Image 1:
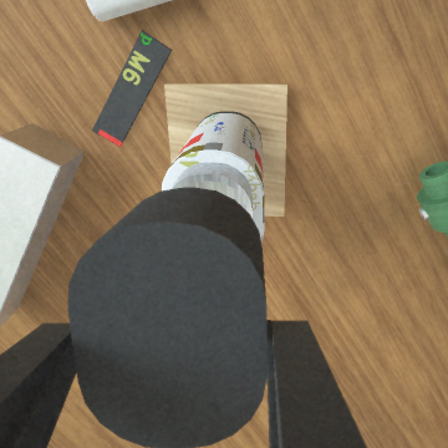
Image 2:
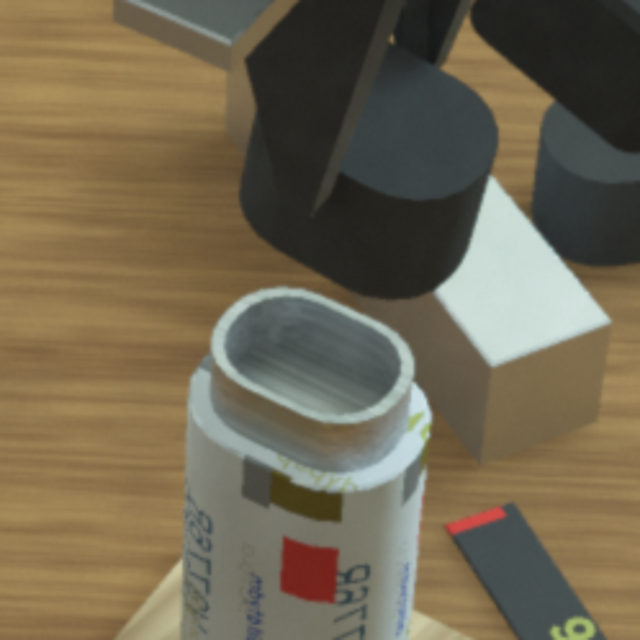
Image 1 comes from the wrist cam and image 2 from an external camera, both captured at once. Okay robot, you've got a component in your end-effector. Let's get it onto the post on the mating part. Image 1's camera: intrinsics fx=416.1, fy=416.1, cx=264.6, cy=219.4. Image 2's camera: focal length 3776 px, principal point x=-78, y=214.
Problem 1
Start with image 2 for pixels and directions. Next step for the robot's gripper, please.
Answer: Swing the component's tail end 6.5° left and 4.1° farther from the camera, pivoting on its leading end. Move the component 5.2 mm left and 3.5 mm farther from the camera. Then push it straight on.
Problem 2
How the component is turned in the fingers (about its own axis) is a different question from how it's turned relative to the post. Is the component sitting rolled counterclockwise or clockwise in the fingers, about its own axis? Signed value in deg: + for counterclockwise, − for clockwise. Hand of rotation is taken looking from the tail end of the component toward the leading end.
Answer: 0.0
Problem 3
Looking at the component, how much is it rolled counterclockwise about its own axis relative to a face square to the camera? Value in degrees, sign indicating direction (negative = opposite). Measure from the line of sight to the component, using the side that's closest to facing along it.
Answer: -20.3
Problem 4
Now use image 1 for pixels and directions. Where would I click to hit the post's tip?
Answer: x=209, y=230
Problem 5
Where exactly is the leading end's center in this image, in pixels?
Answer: x=193, y=278
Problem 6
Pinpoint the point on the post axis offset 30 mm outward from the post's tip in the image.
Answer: x=196, y=285
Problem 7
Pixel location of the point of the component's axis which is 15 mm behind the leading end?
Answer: x=181, y=312
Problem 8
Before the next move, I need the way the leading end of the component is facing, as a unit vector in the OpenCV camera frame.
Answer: [-0.03, -0.27, 0.96]
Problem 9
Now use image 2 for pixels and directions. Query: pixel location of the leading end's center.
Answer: x=353, y=215
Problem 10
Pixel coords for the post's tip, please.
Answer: x=312, y=354
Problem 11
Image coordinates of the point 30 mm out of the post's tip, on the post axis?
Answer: x=320, y=230
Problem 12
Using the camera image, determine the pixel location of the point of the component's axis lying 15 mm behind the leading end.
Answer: x=369, y=155
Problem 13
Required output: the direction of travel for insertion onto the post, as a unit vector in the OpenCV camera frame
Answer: [0.03, 0.71, 0.70]
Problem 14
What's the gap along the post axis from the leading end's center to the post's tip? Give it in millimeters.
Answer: 37.3 mm
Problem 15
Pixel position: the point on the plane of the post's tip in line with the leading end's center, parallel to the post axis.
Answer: x=342, y=371
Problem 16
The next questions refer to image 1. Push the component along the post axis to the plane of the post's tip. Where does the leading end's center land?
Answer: x=210, y=211
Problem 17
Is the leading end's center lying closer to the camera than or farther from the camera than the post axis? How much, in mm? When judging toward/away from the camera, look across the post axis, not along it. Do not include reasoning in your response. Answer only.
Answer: 6.2 mm closer
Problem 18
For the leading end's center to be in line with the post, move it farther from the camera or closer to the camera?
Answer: farther
